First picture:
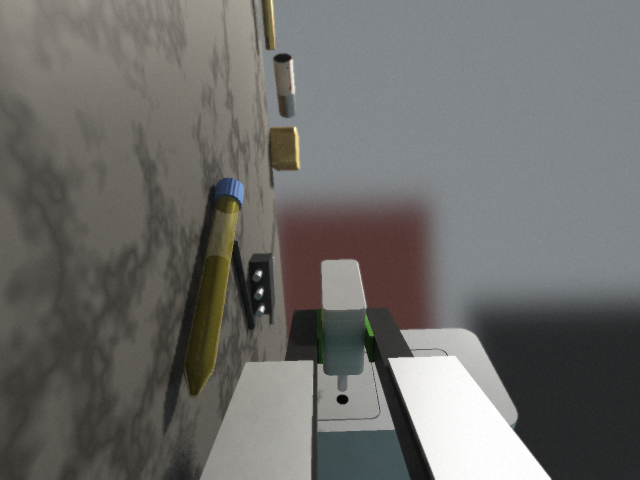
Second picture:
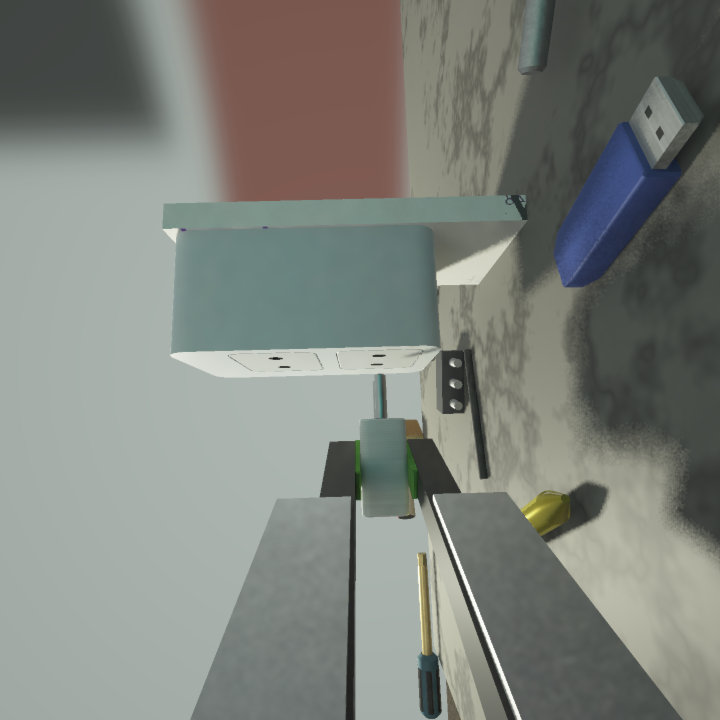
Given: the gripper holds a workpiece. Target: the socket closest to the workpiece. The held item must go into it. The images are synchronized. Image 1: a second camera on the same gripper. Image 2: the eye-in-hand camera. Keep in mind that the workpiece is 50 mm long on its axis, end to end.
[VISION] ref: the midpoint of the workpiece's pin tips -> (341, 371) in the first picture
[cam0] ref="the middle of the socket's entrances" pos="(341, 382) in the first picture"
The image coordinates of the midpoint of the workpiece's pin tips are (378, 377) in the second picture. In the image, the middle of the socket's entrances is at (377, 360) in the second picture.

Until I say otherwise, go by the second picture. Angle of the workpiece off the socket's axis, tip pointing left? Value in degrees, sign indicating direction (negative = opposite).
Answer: 0
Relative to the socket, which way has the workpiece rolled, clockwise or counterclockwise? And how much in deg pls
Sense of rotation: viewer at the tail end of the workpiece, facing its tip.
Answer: 0 degrees
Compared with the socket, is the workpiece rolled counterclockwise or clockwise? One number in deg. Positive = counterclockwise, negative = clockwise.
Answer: 0
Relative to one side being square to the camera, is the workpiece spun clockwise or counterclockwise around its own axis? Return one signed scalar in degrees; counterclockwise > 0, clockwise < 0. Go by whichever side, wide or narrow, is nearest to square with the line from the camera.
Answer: -3
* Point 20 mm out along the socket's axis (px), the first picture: (341, 351)
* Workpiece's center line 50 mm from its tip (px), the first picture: (341, 282)
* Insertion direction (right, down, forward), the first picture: [0.02, 0.87, 0.48]
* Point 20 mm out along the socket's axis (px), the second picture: (379, 410)
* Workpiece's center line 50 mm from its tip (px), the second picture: (383, 508)
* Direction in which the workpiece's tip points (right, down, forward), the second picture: [-0.03, -0.99, 0.16]
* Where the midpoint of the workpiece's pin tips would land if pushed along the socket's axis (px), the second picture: (378, 360)
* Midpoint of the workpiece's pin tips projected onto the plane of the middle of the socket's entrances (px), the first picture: (340, 382)
